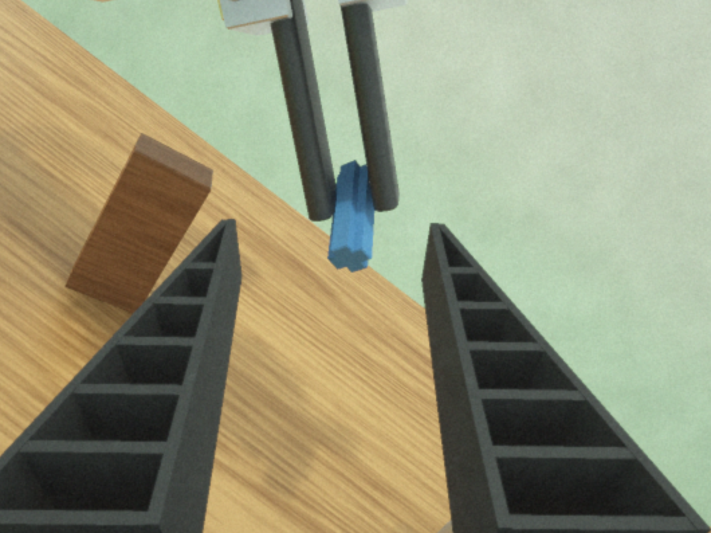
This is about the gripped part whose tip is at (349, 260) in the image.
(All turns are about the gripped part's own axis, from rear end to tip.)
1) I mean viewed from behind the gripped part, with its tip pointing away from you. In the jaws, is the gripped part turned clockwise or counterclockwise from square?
Clockwise

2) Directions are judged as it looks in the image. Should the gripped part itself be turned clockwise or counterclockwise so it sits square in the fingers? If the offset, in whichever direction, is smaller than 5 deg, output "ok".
Clockwise
